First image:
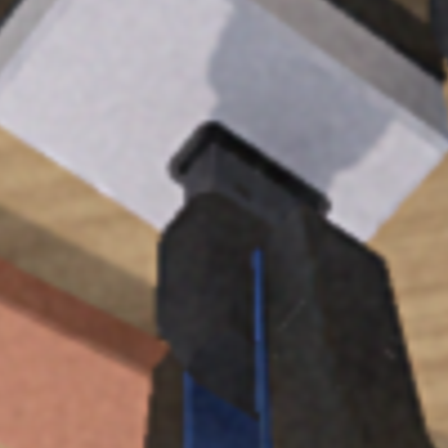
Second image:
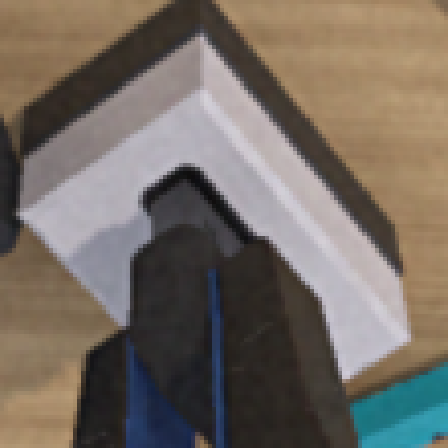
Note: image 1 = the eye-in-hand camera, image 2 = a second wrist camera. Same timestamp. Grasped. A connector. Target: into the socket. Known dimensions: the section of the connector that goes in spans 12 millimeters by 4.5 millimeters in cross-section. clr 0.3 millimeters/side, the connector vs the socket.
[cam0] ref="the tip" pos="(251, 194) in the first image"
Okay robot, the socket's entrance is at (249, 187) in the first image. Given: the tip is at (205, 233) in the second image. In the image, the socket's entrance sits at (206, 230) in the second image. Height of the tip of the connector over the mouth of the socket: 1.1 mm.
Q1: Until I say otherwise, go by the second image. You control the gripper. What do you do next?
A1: It's lined up and straight, so slide it straight in.
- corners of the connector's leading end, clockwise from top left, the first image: (212, 140), (320, 213), (289, 248), (181, 176)
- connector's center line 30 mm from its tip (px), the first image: (257, 382)
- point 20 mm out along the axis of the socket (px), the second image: (211, 339)
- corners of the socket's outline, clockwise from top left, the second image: (146, 199), (188, 170), (265, 260), (224, 287)
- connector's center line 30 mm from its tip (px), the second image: (213, 405)
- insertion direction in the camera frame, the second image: [-0.02, -0.55, 0.84]
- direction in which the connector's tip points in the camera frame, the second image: [-0.02, -0.54, 0.84]
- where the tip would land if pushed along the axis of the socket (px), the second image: (205, 228)
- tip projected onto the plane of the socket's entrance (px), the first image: (251, 189)
